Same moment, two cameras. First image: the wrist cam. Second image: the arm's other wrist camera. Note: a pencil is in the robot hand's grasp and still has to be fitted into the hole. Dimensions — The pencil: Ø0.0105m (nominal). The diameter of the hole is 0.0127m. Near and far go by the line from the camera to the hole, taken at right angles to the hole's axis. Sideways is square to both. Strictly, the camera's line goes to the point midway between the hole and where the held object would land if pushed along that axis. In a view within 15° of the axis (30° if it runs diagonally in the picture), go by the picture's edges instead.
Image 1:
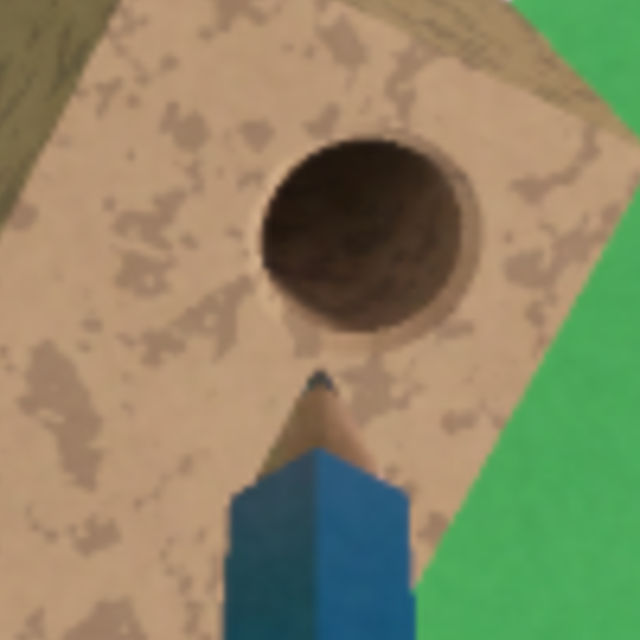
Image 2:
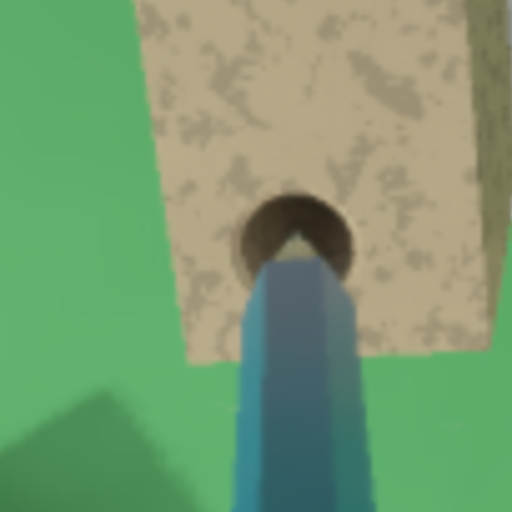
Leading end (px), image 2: (296, 238)
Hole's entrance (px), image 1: (364, 242)
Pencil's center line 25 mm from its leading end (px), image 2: (298, 309)
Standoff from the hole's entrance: 12.0 mm

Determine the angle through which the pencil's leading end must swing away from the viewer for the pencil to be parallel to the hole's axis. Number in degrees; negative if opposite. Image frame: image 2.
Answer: -8

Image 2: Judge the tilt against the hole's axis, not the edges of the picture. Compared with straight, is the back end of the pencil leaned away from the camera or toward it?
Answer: Toward the camera

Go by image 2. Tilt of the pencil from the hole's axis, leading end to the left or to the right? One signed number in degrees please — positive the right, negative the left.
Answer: -6

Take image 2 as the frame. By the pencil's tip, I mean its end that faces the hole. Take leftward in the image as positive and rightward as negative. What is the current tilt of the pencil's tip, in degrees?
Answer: 6°
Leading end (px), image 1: (320, 377)

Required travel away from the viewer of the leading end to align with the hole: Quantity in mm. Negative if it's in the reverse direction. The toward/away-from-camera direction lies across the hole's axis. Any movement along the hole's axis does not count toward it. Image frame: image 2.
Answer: 6.4
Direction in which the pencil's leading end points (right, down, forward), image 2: [-0.02, -0.43, 0.90]
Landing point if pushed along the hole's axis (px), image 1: (285, 310)
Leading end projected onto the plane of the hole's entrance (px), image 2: (312, 198)
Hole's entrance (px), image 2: (296, 251)
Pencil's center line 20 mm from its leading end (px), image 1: (320, 510)
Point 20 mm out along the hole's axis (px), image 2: (269, 323)
